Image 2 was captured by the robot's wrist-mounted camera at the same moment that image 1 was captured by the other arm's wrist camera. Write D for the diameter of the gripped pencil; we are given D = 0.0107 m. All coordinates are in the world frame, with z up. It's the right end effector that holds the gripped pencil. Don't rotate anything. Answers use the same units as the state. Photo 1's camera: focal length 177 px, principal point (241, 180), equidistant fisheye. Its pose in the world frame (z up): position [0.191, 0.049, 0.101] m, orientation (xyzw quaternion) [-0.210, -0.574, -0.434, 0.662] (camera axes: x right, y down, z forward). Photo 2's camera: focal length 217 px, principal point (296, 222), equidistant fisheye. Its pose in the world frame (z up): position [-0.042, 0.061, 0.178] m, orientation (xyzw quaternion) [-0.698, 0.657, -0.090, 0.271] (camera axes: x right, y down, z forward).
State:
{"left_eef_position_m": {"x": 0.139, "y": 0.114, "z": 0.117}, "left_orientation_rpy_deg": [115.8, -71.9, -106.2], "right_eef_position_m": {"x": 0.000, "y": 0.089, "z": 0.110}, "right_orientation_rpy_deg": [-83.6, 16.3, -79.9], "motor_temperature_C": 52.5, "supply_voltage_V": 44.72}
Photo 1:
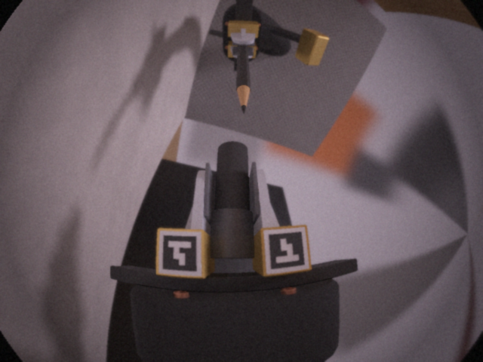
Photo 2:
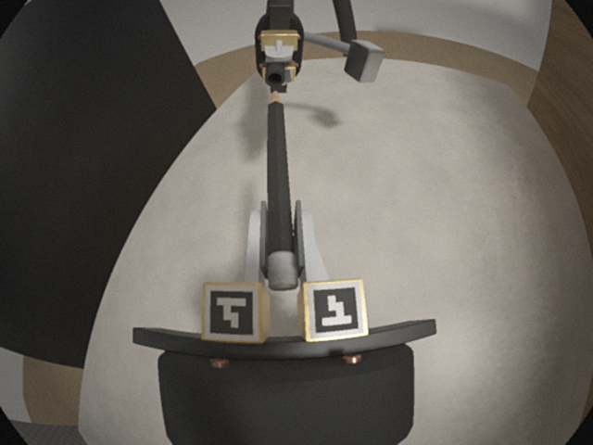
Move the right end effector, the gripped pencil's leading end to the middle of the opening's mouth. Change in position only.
{"x": 0.028, "y": 0.007, "z": -0.003}
